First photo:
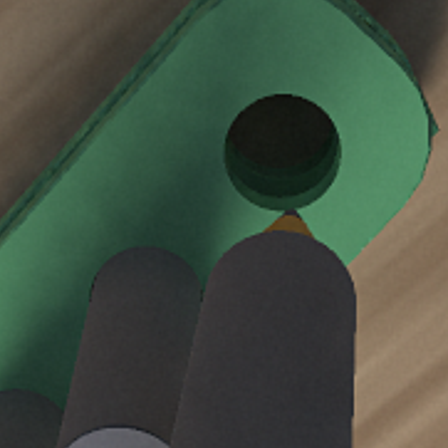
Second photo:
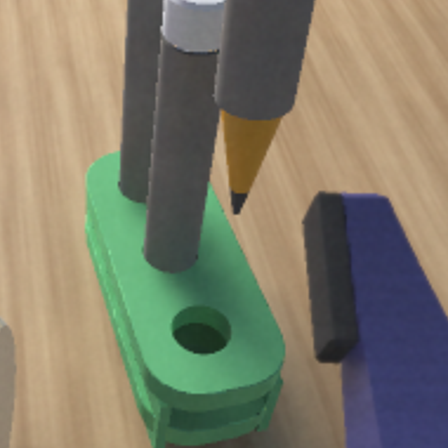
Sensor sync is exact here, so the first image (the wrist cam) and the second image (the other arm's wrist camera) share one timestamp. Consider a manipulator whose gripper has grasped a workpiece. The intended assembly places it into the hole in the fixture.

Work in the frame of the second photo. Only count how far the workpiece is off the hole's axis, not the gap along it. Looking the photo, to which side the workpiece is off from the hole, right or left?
Right
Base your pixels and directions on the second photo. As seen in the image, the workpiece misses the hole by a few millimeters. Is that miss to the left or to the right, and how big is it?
To the right, 3 mm
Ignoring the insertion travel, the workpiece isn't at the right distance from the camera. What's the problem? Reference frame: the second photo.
It's too close to the camera.
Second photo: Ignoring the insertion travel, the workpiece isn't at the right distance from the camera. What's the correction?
Move it farther from the camera.
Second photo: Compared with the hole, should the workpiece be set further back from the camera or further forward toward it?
Further back
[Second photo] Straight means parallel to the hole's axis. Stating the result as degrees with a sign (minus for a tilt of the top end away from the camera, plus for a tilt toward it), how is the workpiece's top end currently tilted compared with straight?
-5°
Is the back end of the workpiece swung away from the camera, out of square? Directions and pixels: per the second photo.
Yes
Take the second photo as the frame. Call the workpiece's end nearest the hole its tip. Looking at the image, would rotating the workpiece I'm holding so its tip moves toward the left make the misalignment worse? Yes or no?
No
